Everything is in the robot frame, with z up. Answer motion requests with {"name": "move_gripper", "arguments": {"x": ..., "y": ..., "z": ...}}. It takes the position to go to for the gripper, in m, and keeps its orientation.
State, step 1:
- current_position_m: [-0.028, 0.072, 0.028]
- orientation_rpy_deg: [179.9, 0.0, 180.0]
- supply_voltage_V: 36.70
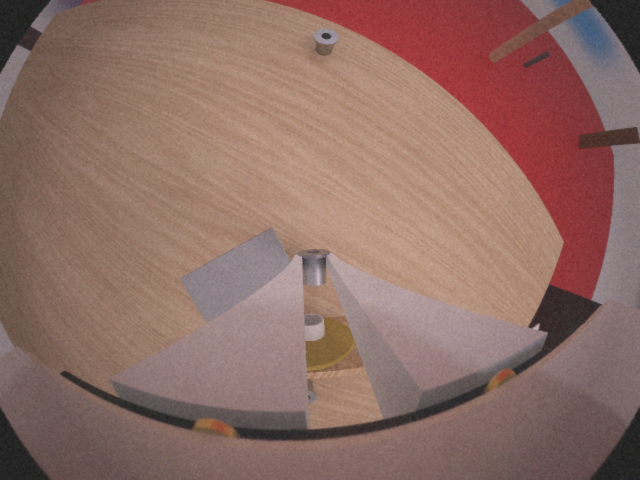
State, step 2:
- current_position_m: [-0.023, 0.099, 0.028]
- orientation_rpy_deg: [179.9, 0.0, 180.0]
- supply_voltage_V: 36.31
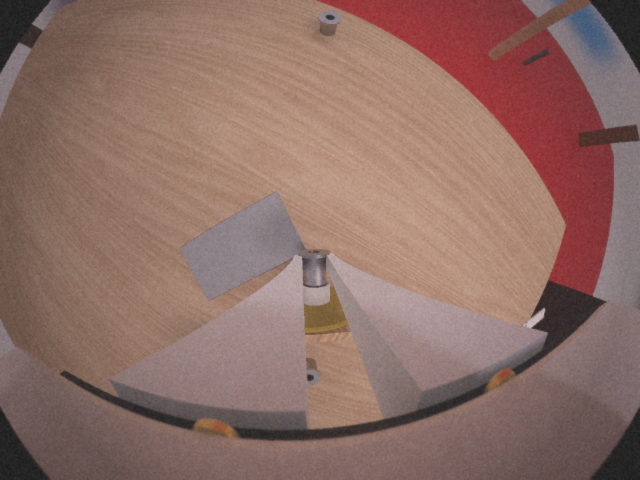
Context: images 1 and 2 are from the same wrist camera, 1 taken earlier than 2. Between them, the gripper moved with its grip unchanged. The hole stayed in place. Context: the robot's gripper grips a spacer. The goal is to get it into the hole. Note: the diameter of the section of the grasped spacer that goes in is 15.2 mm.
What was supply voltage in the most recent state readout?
36.31 V
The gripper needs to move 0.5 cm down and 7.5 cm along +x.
{"name": "move_gripper", "arguments": {"x": 0.052, "y": 0.099, "z": 0.023}}
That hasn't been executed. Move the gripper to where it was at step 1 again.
{"name": "move_gripper", "arguments": {"x": -0.028, "y": 0.072, "z": 0.028}}
